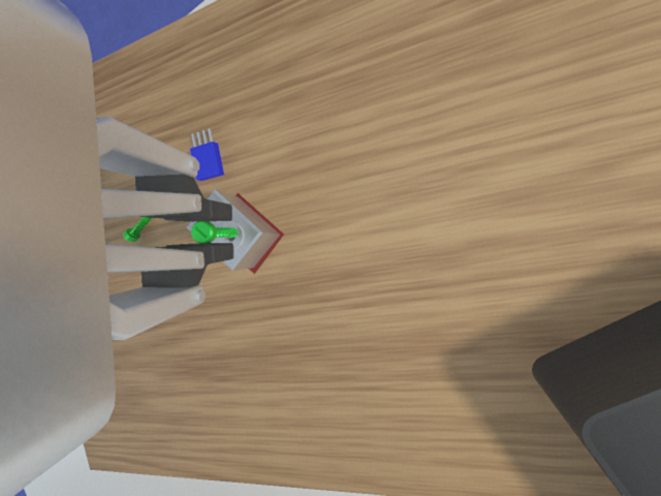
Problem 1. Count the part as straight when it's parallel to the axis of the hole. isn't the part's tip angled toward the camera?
no
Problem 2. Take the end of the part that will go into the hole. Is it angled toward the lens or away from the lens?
Away from the lens
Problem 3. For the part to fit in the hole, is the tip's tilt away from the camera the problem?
Yes
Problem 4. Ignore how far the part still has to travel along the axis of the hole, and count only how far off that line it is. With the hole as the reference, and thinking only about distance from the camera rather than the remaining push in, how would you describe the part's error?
Closer to the camera than the target
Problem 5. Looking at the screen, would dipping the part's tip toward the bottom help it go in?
Yes
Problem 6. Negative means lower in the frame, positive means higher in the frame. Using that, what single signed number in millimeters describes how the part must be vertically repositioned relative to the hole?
-2 mm
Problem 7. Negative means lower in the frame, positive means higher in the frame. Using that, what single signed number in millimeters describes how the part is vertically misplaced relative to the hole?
+2 mm
